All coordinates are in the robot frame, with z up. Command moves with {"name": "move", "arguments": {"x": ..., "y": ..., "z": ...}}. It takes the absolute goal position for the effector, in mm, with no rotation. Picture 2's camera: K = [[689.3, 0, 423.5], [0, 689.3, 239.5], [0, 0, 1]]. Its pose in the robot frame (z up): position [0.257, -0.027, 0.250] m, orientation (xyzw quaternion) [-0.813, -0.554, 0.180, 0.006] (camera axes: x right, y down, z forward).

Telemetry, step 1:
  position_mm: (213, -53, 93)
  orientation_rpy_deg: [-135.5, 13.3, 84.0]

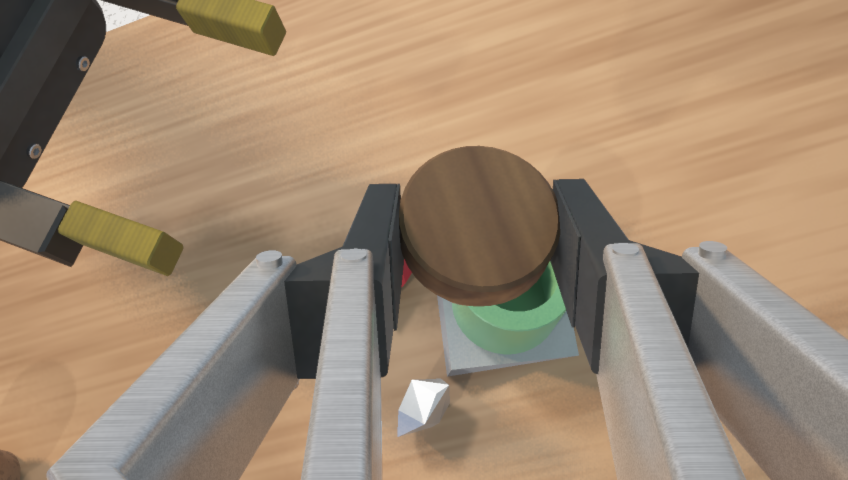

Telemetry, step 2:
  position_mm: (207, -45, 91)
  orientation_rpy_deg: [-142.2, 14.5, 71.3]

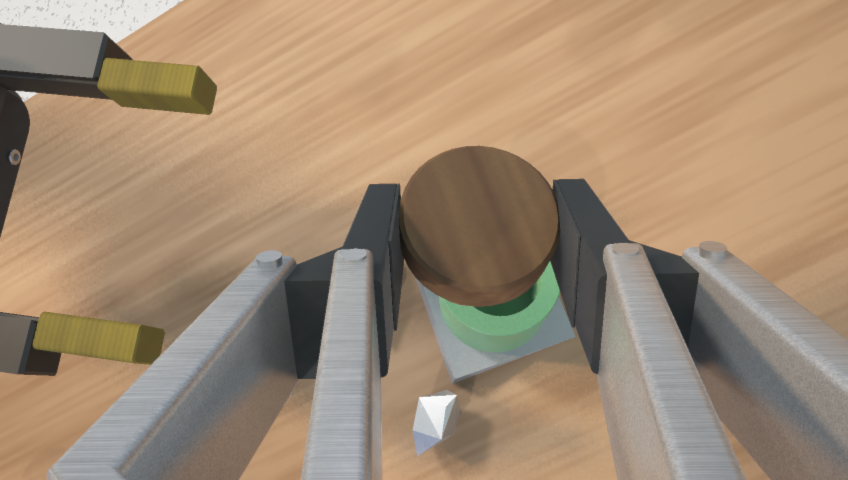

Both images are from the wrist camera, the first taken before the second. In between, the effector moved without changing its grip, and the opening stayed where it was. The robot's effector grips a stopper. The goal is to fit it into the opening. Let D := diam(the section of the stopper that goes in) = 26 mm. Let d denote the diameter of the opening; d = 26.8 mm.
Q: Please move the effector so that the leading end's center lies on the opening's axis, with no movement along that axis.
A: {"name": "move", "arguments": {"x": 204, "y": -33, "z": 88}}
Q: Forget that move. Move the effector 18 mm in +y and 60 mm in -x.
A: {"name": "move", "arguments": {"x": 147, "y": -27, "z": 91}}
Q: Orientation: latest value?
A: [-142.2, 14.5, 71.3]
